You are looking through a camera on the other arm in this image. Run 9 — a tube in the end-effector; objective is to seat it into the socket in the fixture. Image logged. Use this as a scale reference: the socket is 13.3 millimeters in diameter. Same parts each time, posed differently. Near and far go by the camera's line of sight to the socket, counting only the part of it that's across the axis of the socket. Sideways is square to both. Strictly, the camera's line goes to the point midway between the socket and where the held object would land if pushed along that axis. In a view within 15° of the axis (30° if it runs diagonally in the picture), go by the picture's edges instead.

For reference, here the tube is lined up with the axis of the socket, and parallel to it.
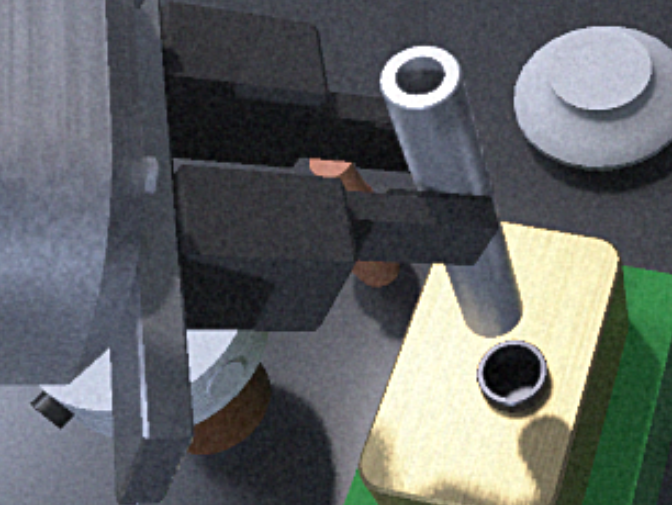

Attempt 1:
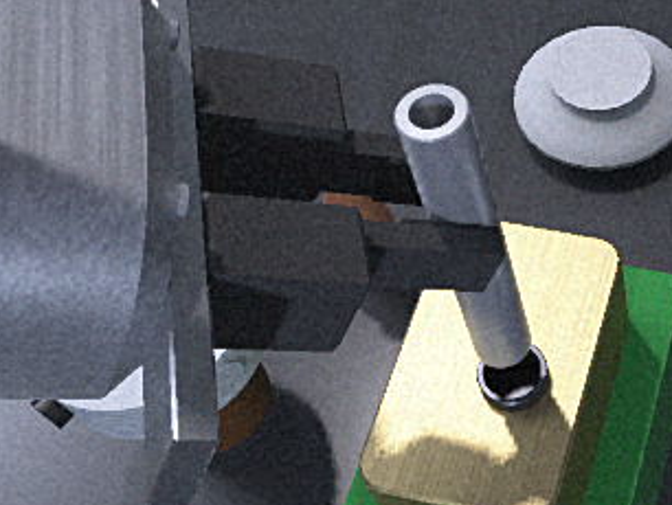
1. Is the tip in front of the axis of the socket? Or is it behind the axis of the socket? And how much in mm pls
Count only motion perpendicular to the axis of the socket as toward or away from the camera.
0.0 mm
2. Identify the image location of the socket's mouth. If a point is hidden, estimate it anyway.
[511, 370]
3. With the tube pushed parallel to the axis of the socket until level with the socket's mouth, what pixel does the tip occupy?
[511, 371]

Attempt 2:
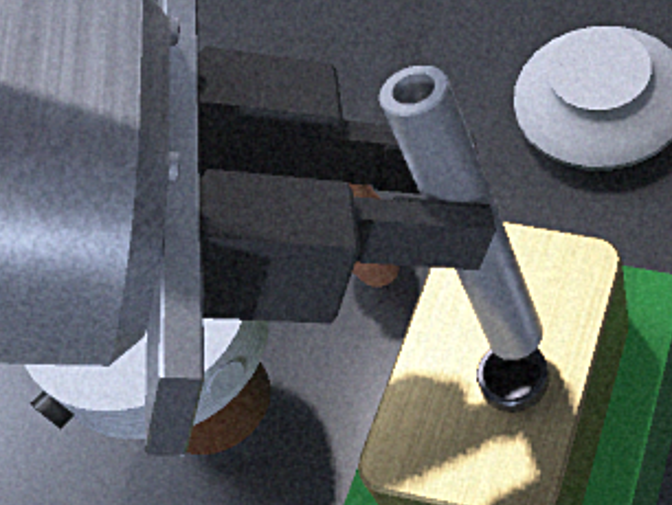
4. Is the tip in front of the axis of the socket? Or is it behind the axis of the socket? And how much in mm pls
behind, 3.9 mm
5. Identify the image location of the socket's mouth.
[511, 370]
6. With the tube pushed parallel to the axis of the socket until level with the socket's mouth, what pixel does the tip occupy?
[520, 351]

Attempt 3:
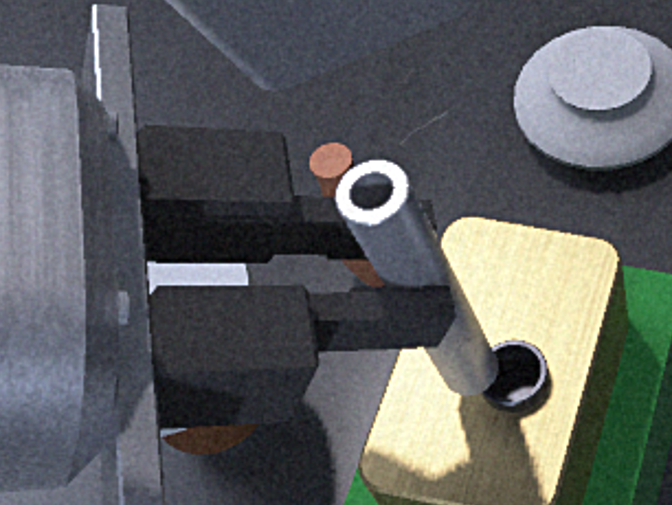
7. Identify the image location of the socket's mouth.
[511, 370]
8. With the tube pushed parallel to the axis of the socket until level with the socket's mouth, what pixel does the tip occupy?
[474, 380]

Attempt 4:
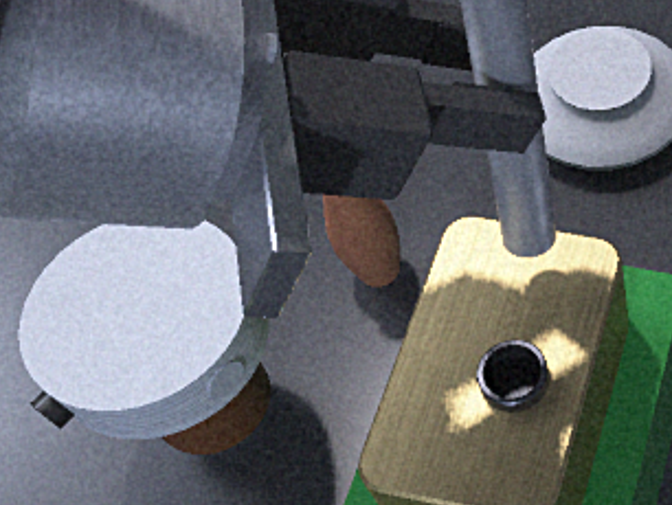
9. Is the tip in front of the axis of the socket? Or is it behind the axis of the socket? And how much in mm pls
behind, 26.1 mm
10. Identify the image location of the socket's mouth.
[511, 370]
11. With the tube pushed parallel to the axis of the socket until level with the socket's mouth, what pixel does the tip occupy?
[535, 261]

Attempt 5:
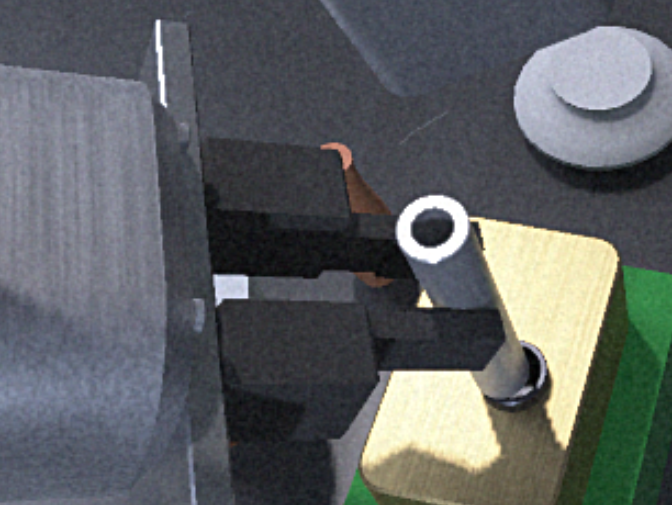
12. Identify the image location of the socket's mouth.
[511, 370]
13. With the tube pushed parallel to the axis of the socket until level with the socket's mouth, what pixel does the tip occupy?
[502, 373]

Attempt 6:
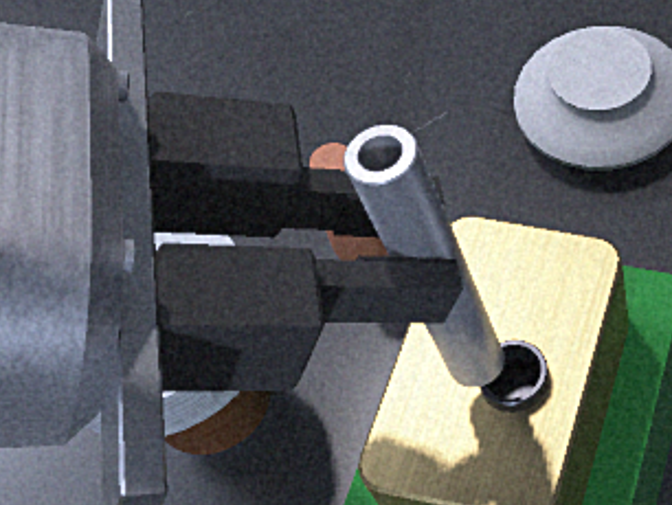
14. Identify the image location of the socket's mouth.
[511, 370]
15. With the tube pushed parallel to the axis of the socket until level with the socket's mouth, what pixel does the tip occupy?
[482, 379]

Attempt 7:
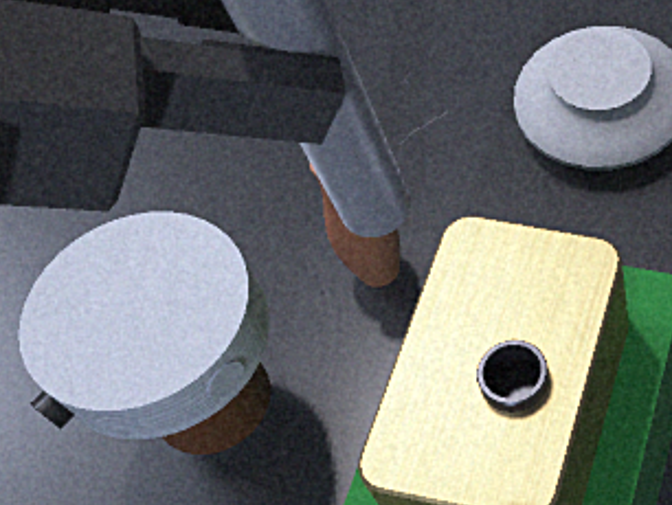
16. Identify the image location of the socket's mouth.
[511, 370]
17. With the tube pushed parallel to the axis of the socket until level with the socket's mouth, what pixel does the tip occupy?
[446, 374]
